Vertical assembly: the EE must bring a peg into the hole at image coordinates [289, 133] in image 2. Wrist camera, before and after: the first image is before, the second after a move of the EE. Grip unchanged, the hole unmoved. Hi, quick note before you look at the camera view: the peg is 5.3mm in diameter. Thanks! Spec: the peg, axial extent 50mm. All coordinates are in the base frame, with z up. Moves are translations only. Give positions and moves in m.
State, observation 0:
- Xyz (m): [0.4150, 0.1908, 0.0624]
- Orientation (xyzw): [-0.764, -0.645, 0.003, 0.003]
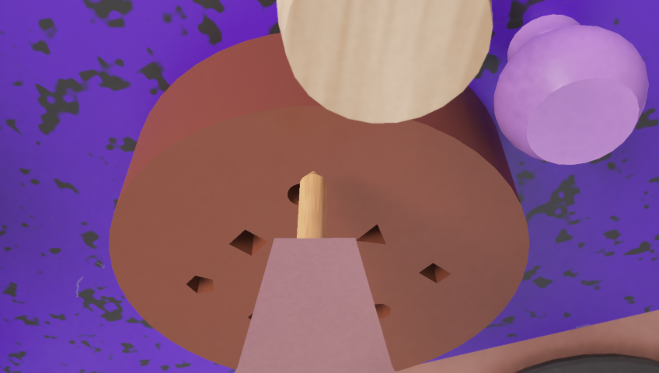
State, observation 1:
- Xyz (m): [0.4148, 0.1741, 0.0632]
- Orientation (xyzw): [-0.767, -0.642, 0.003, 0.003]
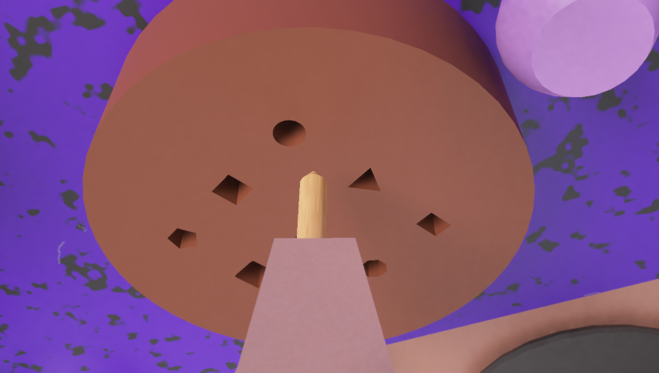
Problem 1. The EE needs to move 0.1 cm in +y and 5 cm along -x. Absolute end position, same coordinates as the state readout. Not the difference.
[0.3648, 0.1751, 0.0632]
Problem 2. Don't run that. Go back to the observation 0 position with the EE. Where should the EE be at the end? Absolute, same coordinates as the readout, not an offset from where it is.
[0.4150, 0.1908, 0.0624]
